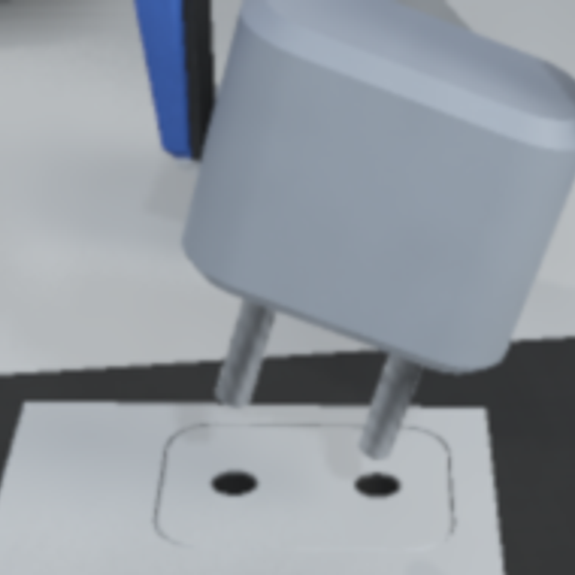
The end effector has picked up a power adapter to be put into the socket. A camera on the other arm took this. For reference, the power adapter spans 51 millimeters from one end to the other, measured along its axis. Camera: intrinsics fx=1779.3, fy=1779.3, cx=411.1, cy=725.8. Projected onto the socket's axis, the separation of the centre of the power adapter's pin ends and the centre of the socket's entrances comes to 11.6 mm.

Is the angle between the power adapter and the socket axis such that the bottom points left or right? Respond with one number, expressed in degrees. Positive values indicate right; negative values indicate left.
-16

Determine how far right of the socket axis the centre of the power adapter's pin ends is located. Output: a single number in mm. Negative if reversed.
-0.4

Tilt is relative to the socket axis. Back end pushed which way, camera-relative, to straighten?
Away from the camera.

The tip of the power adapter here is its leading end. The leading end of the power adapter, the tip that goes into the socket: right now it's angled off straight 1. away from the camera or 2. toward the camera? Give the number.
1

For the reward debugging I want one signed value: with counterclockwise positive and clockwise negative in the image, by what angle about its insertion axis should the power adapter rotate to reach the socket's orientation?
10°

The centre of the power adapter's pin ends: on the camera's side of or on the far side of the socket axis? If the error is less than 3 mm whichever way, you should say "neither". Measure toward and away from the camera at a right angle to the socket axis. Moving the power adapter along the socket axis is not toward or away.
camera's side
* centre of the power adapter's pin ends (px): (302, 426)
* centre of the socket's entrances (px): (306, 484)
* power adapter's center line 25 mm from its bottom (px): (359, 252)
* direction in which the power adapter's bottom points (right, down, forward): [-0.31, 0.71, 0.63]
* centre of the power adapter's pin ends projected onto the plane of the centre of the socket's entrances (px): (303, 504)
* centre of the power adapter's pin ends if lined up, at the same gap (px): (305, 407)
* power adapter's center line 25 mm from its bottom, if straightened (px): (300, 240)
